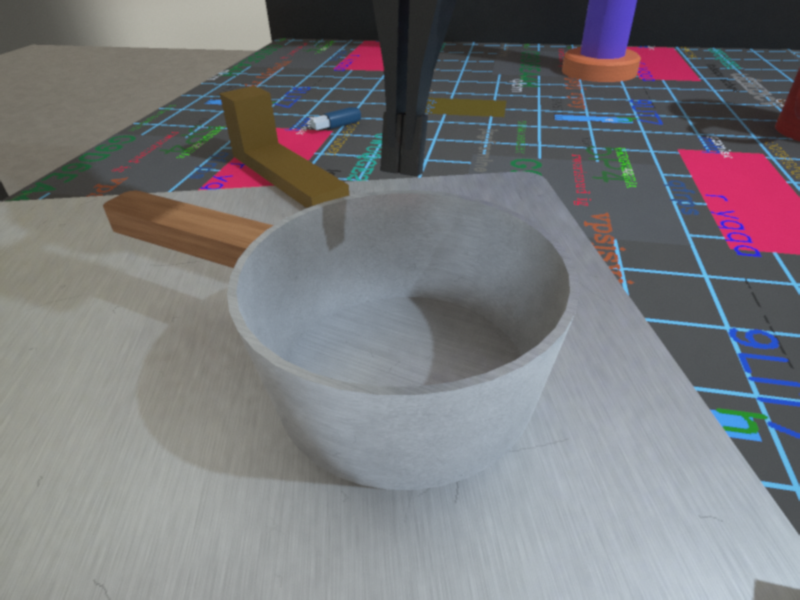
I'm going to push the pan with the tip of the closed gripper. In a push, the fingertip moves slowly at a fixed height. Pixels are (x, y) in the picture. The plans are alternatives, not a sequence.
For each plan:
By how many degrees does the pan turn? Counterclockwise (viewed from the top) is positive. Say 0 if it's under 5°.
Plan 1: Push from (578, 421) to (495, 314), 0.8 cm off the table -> 29
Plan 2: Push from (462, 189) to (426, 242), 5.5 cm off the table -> 0
